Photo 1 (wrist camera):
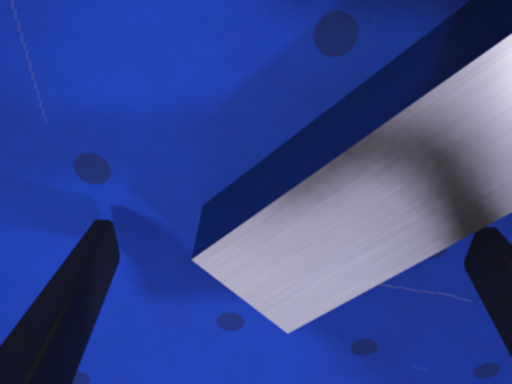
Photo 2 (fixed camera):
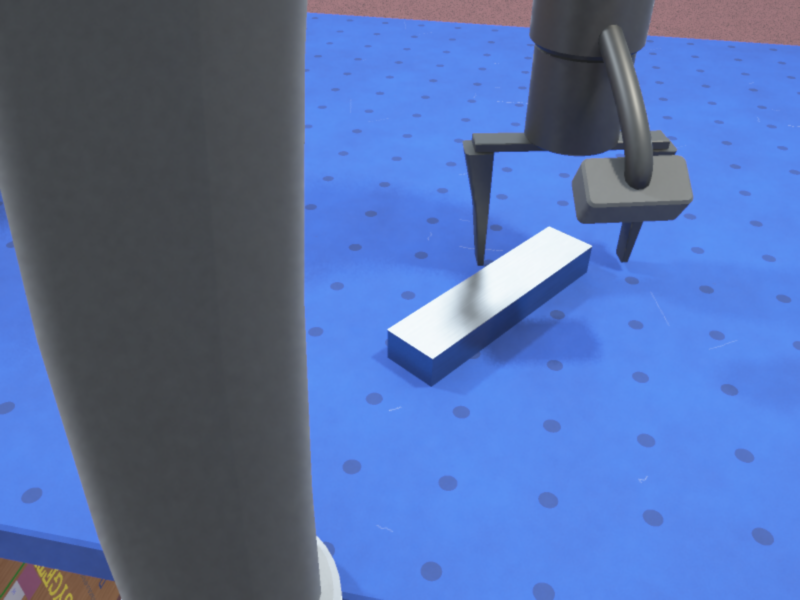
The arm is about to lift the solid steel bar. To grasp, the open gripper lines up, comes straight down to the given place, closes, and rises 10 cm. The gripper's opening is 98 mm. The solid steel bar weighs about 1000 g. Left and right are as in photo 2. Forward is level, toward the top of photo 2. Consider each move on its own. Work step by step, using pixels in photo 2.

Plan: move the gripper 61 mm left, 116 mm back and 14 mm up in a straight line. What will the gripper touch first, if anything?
Path of the gripper's tip: (550, 259) to (480, 352)
Height above the table: 7 mm to 21 mm
After 49 mm, a finger hits the solid steel bar at (455, 286).
Answer: The solid steel bar

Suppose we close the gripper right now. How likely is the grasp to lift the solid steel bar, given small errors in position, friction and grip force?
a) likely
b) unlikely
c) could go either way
Open fingertips: (482, 261) and (618, 257)
Their height above the table: 7 mm
Way in: clear.
The fingers overlap it by 15 mm from their tips.
They meet a corner or a slope.
That's too steep for friction to hold.
Answer: b

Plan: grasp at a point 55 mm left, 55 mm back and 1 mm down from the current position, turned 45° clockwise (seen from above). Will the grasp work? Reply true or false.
Open fingertips: (422, 278) and (543, 341)
Their height above the table: 6 mm
Way in: clear.
The fingers overlap it by 16 mm from their tips.
Width at the pads: 37 mm
Once gripped, the pads press on it head-on.
Weight: about 1000 g
Center of mass: (496, 298), 10 mm horizontally from the middle of where it's gripped
The pads can hold that.
Answer: true

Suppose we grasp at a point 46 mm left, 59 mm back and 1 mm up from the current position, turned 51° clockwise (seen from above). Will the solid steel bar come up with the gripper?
Open fingertips: (441, 276) and (556, 346)
Their height above the table: 8 mm
Way in: clear.
The fingers overlap it by 14 mm from their tips.
Width at the pads: 36 mm
Once gripped, the pads press on it head-on.
Weight: about 1000 g
Center of mass: (496, 298), 6 mm horizontally from the middle of where it's gripped
The pads can hold that.
Answer: Yes

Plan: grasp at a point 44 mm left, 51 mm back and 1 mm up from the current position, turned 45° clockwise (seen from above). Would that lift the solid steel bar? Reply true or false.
Open fingertips: (438, 272) and (561, 334)
Their height above the table: 8 mm
Way in: clear.
The fingers overlap it by 14 mm from their tips.
Width at the pads: 36 mm
Once gripped, the pads press on it head-on.
Weight: about 1000 g
Center of mass: (496, 298), 1 mm horizontally from the middle of where it's gripped
The pads can hold that.
Answer: true

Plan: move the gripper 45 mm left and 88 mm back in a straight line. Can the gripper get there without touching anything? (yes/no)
Path of the gripper's tip: (550, 259) to (501, 339)
Height above the table: 7 mm to 7 mm
After 46 mm, a finger hits the solid steel bar at (458, 284).
Answer: no
